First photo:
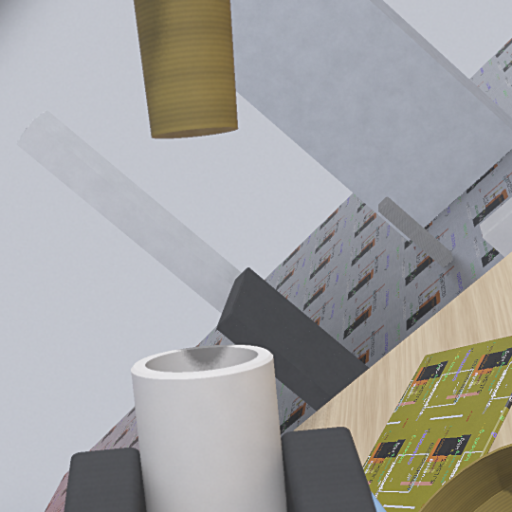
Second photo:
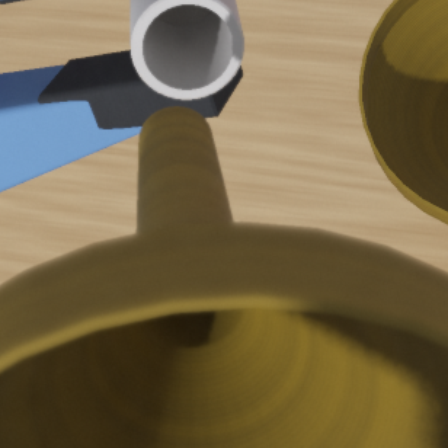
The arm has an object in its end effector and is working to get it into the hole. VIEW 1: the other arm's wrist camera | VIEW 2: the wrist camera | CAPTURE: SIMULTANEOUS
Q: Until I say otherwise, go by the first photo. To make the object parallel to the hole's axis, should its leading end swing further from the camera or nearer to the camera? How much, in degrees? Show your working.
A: Leading end at (194, 133)
10 mm back along its center line: (186, 48)
If it were straight, that would be at (186, 48)
The difference has a component of 0.2 px further from the camera
At about 1.51 px/mm, that's 0.2 / 1.51 = 0.1 mm
Its rear end leans asin(0.1 / 10) = 1° that way, so its leading end points nearer to the camera
So: further, 1 deg

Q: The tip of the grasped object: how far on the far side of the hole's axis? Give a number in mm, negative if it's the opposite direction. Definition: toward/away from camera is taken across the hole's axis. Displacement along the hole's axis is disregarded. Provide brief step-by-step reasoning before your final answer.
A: The first photo: leading end at (194, 133), hole at (201, 358)
The second photo: leading end at (175, 140), hole at (187, 47)
Let g be the gap along the axis, d the offset away from the first photo's camera, and s the offset to the right in the first photo
s ≈ 1.9 mm
In the first photo it looks 26.9 mm out along the axis: 0.98 g + 0.2 d = 26.9
In the second photo it looks -3.1 mm across the axis (right is positive): 0.98 d + 0.2 s = -3.1
Solving: g = 28.2 mm, d = -3.6 mm
So: -3.6
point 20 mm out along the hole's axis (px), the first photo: (185, 202)
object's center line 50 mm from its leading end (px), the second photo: (197, 342)
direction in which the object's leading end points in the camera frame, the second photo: [-0.04, -0.49, 0.87]
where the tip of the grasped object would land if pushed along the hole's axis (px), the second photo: (170, 65)
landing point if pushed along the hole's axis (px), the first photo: (217, 363)
